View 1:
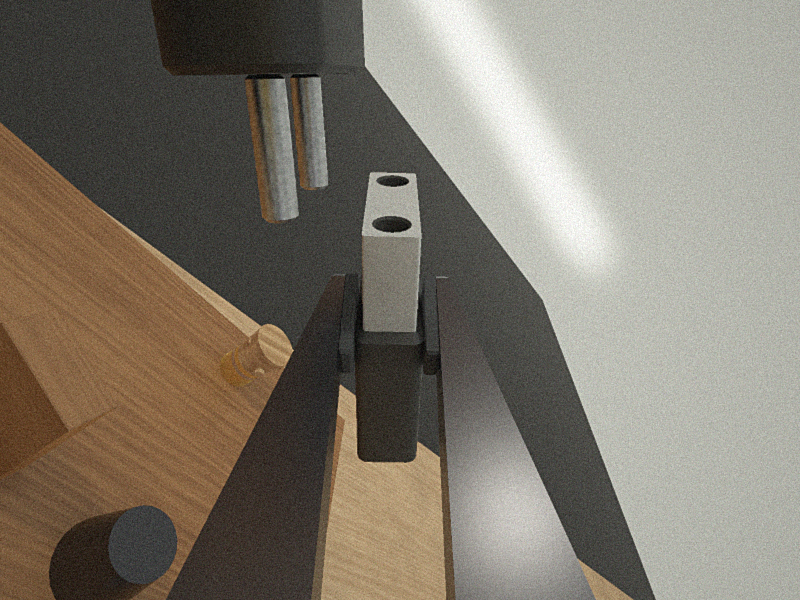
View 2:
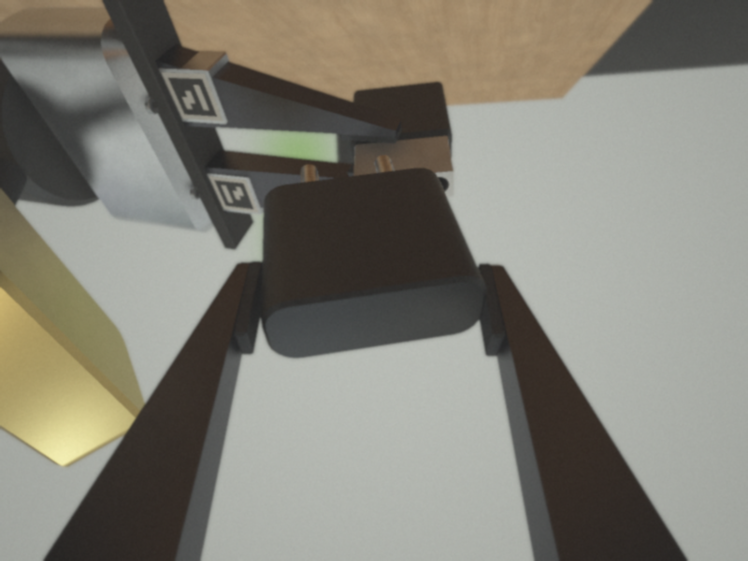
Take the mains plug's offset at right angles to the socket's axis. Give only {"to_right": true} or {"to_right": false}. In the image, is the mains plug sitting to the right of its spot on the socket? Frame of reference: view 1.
{"to_right": false}

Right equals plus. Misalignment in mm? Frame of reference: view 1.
-14.1 mm

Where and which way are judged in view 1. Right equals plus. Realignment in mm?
14.1 mm

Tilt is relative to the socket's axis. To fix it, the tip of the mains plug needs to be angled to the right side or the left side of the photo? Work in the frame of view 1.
It needs to be angled to the left side.

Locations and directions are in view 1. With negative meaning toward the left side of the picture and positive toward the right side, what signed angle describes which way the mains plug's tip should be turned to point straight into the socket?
-2°

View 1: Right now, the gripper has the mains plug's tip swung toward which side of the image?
Right

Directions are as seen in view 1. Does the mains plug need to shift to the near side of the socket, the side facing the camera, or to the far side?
far

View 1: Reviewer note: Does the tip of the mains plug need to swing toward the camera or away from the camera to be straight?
The tip needs to swing 9° away from the camera.

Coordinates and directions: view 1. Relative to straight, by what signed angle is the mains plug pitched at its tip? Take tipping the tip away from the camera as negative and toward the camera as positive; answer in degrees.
+9°

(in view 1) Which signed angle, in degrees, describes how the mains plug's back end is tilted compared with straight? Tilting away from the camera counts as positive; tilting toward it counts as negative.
+9°
